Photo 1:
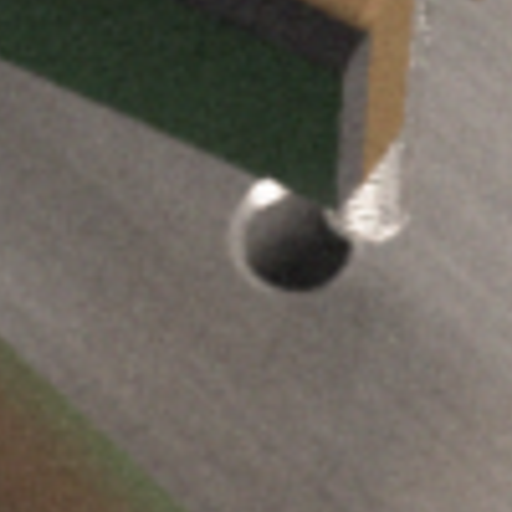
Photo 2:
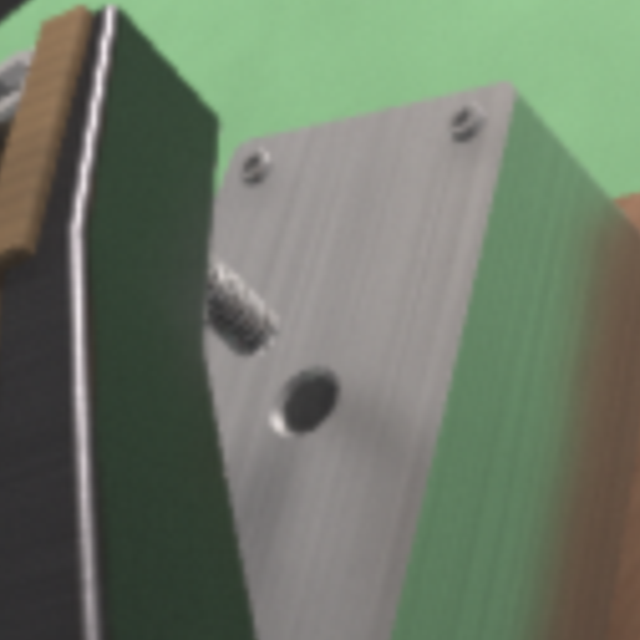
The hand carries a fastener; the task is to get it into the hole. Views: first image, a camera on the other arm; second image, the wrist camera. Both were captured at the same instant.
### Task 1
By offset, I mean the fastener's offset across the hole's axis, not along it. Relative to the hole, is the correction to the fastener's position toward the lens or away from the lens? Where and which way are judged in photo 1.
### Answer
Away from the lens

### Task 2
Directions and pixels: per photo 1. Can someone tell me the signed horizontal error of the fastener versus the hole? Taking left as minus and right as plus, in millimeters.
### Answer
+4.2 mm

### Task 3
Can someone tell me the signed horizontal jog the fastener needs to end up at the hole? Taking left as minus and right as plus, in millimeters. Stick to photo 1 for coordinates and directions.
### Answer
-4.2 mm
